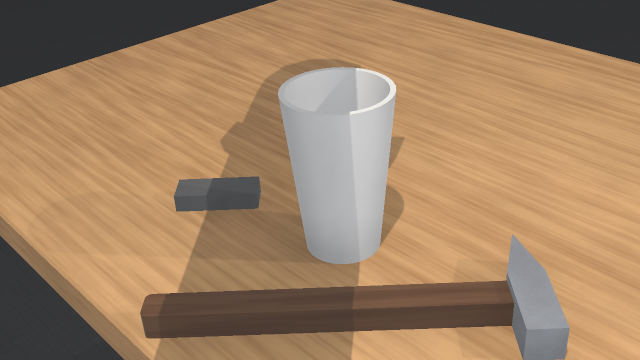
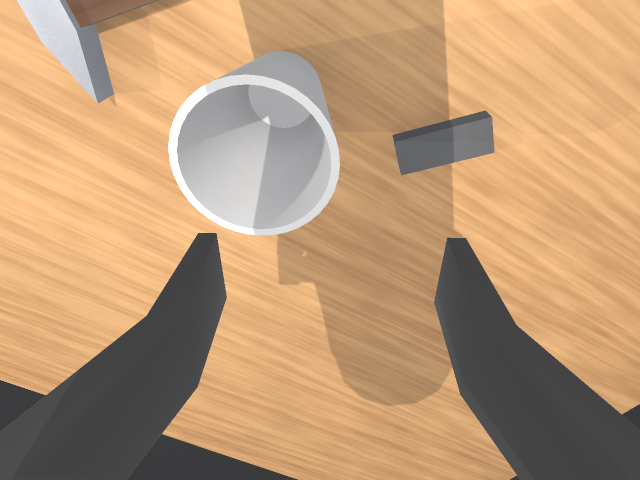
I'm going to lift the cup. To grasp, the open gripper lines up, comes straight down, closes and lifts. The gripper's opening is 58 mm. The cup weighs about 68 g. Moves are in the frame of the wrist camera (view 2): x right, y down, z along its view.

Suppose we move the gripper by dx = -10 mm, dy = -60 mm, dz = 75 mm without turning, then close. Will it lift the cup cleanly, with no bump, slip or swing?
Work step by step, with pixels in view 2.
Open fingertips: (238, 122) and (368, 123)
Their height above the table: 86 mm
Way in: clear.
The fingers overlap it by 24 mm from their tips.
Width at the pads: 12 mm
Once gripped, the pads press on it head-on.
Weight: about 68 g
Center of mass: (272, 120), 31 mm horizontally from the middle of where it's gripped
The pads can hold that.
Answer: Yes

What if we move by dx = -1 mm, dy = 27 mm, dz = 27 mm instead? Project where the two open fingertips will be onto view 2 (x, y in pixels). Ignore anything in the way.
(237, 342) and (413, 347)

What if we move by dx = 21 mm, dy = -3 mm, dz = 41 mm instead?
(306, 250) and (466, 254)

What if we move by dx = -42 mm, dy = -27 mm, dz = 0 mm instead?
(65, 165) and (281, 168)
